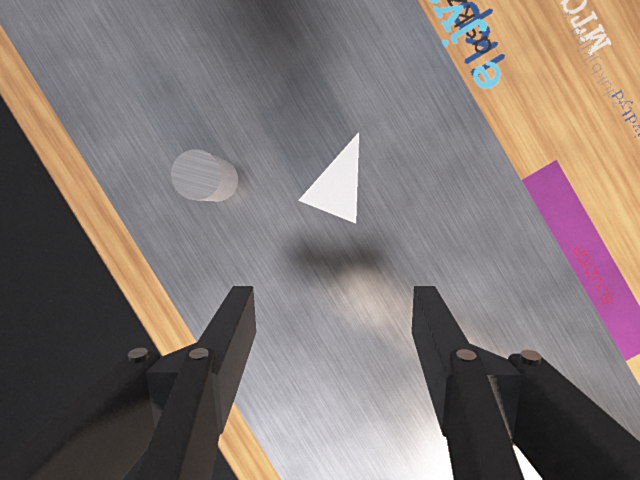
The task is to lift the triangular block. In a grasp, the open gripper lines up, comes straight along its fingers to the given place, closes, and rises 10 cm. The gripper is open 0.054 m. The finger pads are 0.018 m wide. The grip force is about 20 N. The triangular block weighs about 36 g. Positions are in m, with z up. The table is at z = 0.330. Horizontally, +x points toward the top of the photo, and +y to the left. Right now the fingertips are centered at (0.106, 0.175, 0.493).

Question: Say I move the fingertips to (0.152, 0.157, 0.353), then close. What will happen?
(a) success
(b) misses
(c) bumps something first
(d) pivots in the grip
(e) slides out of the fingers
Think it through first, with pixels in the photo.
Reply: Open fingertips: (321, 190) and (406, 189)
Their height above the table: 0.023 m
Way in: a finger hits the triangular block at (320, 209).
Answer: c

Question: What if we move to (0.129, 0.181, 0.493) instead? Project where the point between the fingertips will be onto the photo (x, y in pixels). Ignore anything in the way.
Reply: (316, 243)

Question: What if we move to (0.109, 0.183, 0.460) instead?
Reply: (313, 285)

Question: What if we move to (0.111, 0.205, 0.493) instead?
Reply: (246, 293)

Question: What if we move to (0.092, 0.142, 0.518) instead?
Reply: (444, 377)

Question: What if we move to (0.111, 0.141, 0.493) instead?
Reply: (432, 297)

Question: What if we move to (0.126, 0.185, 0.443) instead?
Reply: (310, 240)

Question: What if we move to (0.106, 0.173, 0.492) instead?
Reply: (337, 309)
